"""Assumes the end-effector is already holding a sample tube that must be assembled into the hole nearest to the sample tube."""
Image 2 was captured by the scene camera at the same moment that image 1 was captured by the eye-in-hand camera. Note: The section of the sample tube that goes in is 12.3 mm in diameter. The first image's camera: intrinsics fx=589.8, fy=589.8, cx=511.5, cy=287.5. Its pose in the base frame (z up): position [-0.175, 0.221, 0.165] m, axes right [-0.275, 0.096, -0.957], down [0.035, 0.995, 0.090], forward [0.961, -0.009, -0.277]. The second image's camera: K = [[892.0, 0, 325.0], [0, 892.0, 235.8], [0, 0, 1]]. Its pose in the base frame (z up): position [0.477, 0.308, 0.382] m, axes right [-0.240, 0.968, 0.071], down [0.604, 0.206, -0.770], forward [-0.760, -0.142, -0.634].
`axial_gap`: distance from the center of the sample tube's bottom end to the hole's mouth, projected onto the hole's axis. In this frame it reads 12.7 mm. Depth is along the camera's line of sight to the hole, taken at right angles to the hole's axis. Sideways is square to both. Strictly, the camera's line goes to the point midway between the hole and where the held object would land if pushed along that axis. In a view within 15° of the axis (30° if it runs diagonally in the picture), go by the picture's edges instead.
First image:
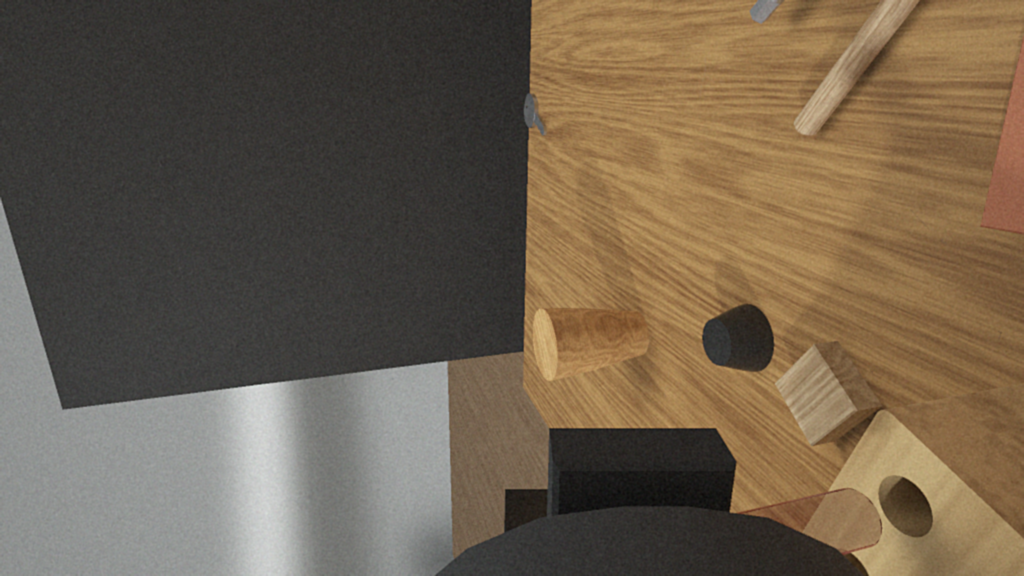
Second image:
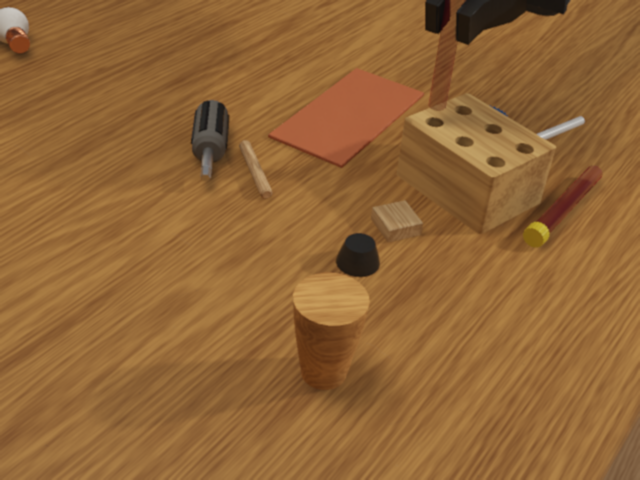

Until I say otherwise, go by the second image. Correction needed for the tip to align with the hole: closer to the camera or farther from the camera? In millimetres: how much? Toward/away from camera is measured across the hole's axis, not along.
Closer, 0.1 mm
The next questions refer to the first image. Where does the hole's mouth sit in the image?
[904, 505]
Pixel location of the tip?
[859, 516]
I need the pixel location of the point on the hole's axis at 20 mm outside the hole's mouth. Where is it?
[832, 523]
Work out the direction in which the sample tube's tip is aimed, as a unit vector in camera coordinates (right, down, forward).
[0.96, -0.09, 0.28]
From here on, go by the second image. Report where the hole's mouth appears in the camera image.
[434, 122]
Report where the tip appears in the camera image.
[436, 106]
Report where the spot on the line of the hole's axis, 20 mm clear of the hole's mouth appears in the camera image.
[438, 97]
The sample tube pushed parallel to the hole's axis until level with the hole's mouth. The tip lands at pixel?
[434, 122]
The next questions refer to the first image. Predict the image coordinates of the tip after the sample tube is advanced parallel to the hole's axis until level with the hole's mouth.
[904, 505]
